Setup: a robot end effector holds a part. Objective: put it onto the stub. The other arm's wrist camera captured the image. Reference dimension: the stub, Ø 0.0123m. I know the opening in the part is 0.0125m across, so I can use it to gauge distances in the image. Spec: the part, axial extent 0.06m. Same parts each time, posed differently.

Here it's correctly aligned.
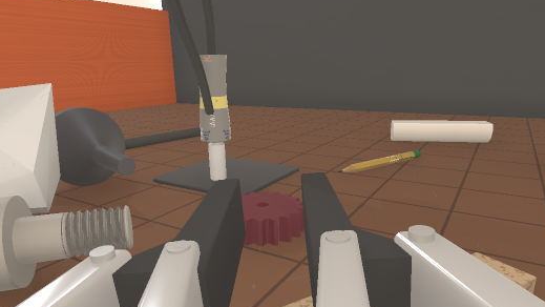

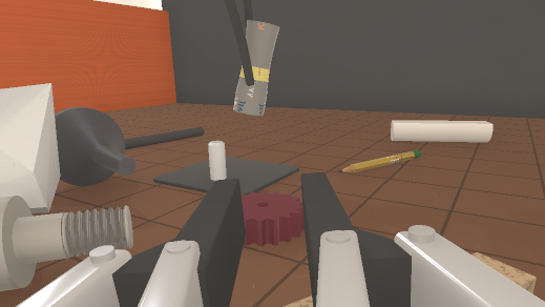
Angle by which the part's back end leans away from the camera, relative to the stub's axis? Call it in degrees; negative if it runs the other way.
-1

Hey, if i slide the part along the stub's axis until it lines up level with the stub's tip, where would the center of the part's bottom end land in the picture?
(249, 142)

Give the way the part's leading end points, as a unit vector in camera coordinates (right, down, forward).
[-0.19, 0.94, 0.30]

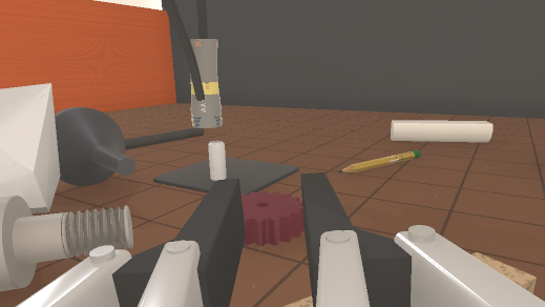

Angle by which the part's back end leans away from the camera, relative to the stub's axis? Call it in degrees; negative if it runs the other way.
-2

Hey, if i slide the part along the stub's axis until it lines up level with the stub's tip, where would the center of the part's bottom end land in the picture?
(208, 141)

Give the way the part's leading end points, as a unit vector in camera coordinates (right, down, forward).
[0.01, 0.94, 0.33]

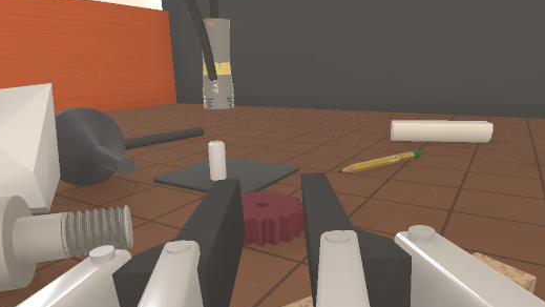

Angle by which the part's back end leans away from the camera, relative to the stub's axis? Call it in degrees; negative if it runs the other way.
0

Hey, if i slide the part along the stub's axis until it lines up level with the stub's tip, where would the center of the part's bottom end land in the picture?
(221, 140)

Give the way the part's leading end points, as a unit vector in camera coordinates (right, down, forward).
[0.02, 0.95, 0.30]

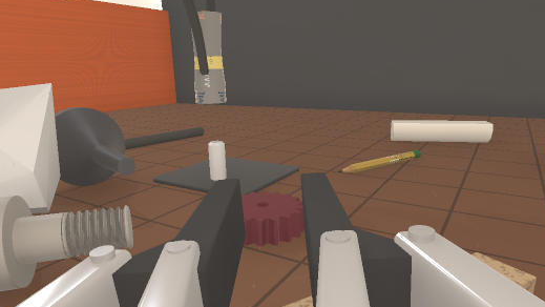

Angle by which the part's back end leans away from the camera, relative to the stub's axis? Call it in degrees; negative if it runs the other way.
1

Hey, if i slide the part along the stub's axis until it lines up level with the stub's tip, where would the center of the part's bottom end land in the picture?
(213, 141)

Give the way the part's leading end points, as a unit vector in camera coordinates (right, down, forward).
[0.02, 0.96, 0.29]

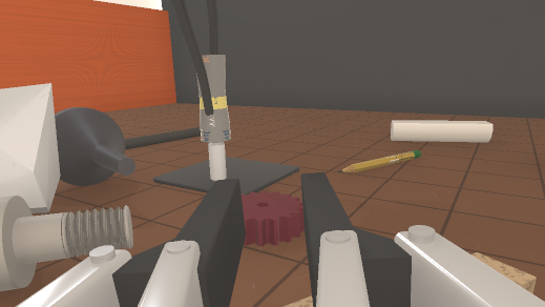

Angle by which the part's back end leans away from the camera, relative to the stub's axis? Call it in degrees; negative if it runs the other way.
0

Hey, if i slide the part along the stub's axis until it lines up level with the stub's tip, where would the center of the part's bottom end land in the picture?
(216, 141)

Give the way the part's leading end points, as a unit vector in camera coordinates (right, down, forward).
[0.04, 0.95, 0.30]

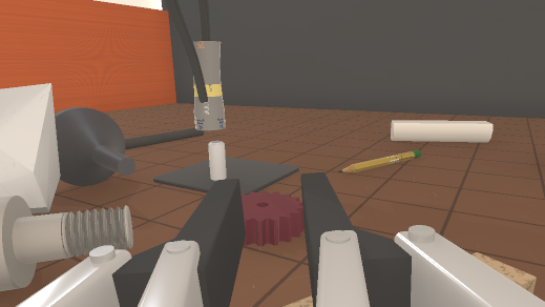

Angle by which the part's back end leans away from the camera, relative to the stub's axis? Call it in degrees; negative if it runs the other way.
0

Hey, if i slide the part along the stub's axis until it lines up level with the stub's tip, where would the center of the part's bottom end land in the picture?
(211, 141)

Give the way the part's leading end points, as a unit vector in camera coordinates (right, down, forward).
[0.02, 0.95, 0.30]
